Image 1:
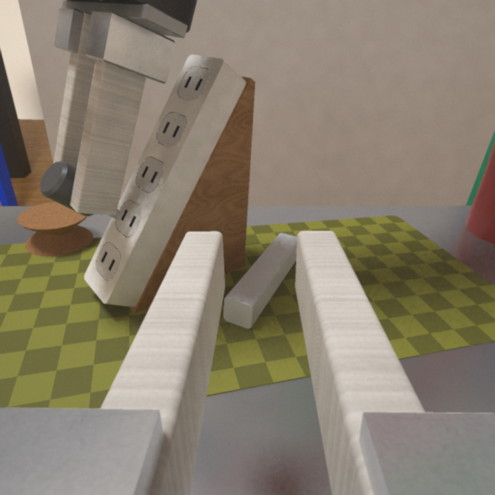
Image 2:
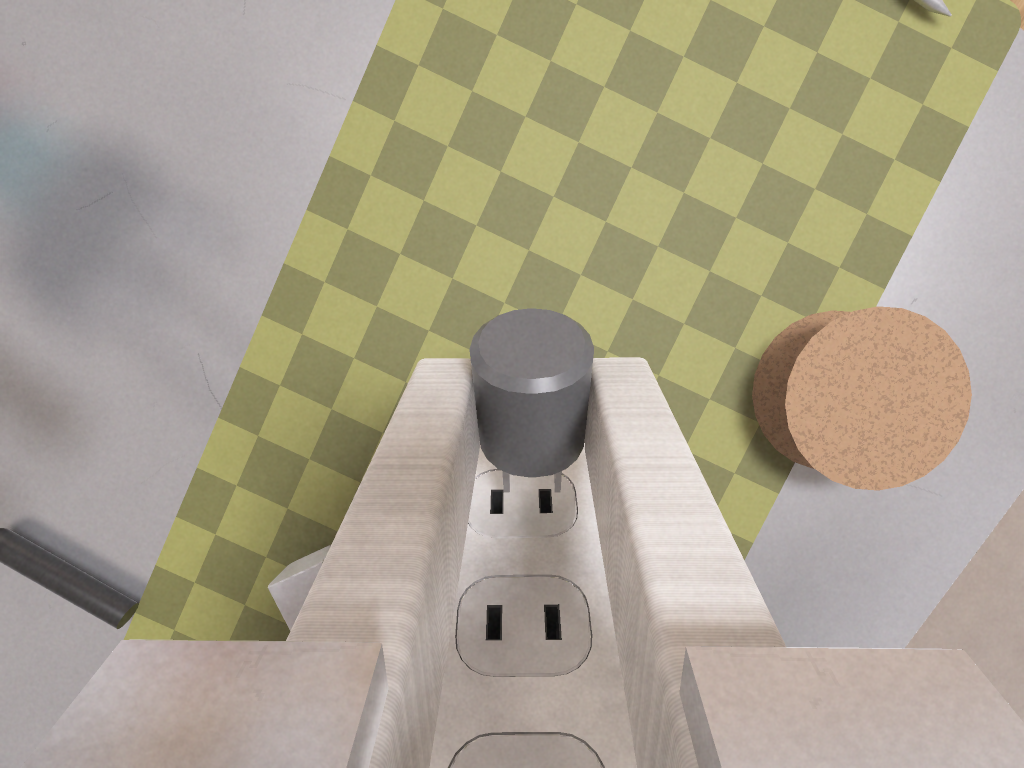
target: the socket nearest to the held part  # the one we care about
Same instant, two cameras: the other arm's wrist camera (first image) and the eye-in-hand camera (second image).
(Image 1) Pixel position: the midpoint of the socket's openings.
(128, 218)
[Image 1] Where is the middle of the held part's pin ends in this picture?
(117, 213)
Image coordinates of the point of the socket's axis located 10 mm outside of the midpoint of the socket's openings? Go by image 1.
(115, 214)
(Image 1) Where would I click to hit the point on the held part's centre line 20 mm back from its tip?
(93, 199)
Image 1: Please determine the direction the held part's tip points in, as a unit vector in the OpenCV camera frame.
[0.51, 0.36, 0.78]
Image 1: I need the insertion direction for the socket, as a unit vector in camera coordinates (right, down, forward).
[0.60, 0.23, 0.77]
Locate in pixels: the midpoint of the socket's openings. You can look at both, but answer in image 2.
(521, 501)
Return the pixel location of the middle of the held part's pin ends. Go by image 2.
(532, 482)
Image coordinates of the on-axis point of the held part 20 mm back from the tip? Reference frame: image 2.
(531, 434)
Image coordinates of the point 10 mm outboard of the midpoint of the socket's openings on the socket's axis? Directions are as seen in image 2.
(520, 474)
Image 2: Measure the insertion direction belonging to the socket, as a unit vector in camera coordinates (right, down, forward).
[0.02, 0.78, 0.62]
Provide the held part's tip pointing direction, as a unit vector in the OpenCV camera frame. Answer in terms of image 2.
[0.03, 0.68, 0.74]
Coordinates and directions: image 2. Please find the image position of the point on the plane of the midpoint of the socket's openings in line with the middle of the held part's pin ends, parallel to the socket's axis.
(531, 501)
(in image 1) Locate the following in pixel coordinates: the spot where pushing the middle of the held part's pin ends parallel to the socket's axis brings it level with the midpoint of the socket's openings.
(126, 216)
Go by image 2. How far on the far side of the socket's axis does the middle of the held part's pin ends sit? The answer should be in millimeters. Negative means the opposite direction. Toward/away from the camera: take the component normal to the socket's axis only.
0
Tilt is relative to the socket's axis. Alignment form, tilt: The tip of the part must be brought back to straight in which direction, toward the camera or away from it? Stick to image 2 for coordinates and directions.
The tip must be brought back 9° toward the camera.
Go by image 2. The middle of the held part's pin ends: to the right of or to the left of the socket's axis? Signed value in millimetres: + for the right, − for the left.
3
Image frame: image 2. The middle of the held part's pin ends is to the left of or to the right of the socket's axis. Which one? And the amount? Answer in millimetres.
right, 3 mm
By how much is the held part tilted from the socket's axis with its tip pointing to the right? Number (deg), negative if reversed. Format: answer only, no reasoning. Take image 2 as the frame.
0
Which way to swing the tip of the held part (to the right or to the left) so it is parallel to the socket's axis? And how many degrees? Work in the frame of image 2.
0°
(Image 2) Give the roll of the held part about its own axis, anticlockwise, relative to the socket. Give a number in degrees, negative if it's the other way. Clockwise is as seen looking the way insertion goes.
-1
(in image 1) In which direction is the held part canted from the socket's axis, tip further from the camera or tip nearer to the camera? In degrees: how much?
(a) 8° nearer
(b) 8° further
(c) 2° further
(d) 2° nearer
c
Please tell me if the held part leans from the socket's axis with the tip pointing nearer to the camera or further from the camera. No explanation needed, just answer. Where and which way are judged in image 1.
further
